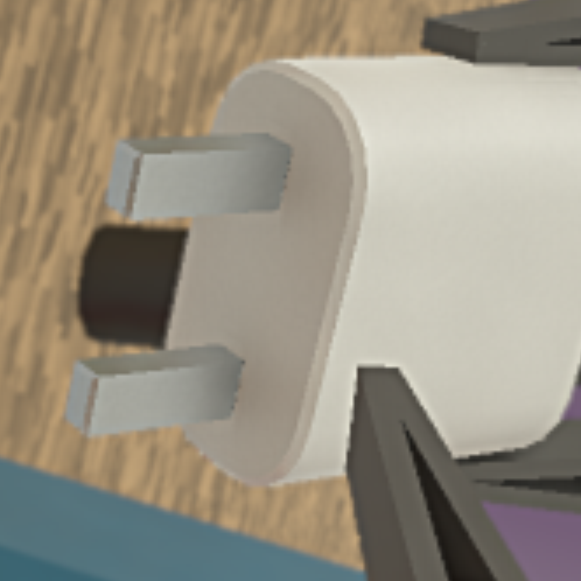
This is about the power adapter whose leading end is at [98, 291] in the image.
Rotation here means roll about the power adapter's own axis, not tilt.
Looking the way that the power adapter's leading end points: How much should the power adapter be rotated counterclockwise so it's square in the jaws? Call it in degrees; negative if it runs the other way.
-9
